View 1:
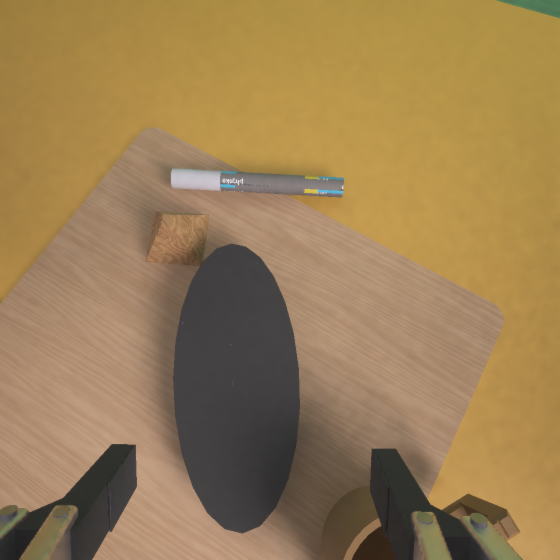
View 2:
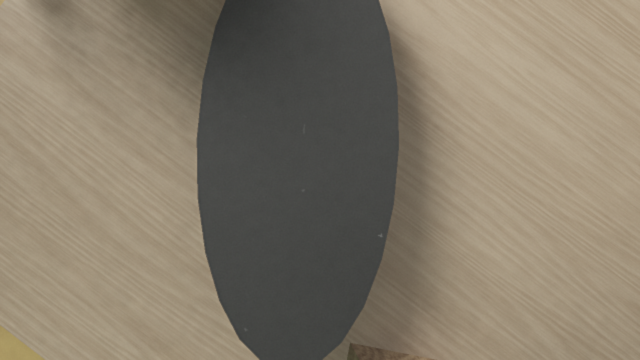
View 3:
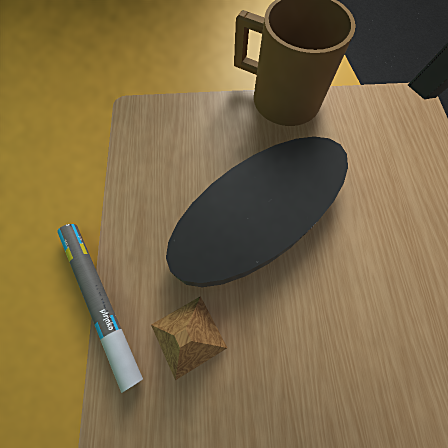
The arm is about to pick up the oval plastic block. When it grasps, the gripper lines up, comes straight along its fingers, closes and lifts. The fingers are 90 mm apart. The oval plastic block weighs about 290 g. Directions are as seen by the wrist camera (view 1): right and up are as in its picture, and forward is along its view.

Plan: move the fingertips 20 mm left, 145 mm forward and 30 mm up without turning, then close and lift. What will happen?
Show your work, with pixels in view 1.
Open fingertips: (175, 337) and (300, 339)
Their height above the table: 12 mm
Way in: clear.
The fingers overlap it by 19 mm from their tips.
Width at the pads: 83 mm
Once gripped, the pads press on it about 5° from head-on.
Weight: about 290 g
Center of mass: (238, 375)
The pads can hold that.
Answer: It's held firmly, and lifts cleanly.

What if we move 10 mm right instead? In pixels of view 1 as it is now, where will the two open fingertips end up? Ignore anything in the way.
(163, 465) and (397, 469)

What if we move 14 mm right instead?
(174, 465) and (408, 469)
